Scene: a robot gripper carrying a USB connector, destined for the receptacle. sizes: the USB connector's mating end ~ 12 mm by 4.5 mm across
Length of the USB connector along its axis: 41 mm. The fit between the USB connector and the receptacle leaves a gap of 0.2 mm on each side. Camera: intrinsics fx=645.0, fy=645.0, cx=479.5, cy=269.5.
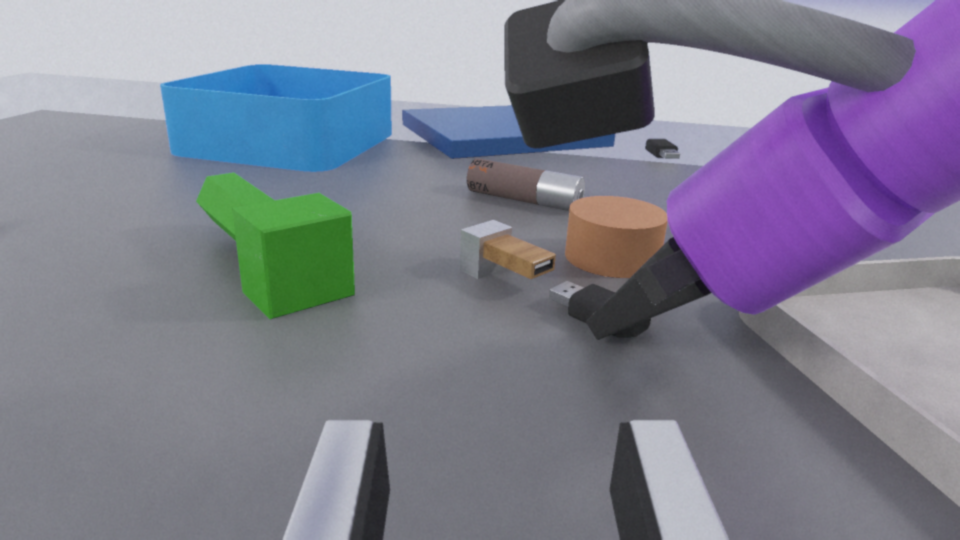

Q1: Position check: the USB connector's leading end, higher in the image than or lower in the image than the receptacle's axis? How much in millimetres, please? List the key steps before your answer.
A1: Tip at [557, 289], receptacle at [543, 266]
Gap along the axis ≈ 8.2 mm
Pushed straight in, it lands at [543, 282]
Its miss has a component of 14.9 px toward the bottom of the picture
Scale that way ≈ 2.33 px/mm
Offset = 14.9 / 2.33 = 6.4 mm
Answer: Lower, 6.4 mm
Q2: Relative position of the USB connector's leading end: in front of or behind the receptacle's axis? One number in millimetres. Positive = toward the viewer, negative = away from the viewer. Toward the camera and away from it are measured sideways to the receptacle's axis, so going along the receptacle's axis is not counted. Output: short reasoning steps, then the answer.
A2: Tip at [557, 289], receptacle at [543, 266]
Gap along the axis ≈ 8.2 mm
Pushed straight in, it lands at [543, 282]
Its miss has a component of 5.9 px away from the viewer
Scale that way ≈ 1.33 px/mm
Offset = 5.9 / 1.33 = 4.4 mm
Answer: -4.4
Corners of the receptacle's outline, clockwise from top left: [534, 265], [553, 257], [552, 268], [533, 275]
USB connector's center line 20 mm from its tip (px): [596, 306]
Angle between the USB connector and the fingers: 49°
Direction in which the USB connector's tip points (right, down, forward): [-0.72, -0.32, 0.62]
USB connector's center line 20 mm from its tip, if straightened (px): [595, 306]
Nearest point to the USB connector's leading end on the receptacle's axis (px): [558, 273]
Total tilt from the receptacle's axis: 2°
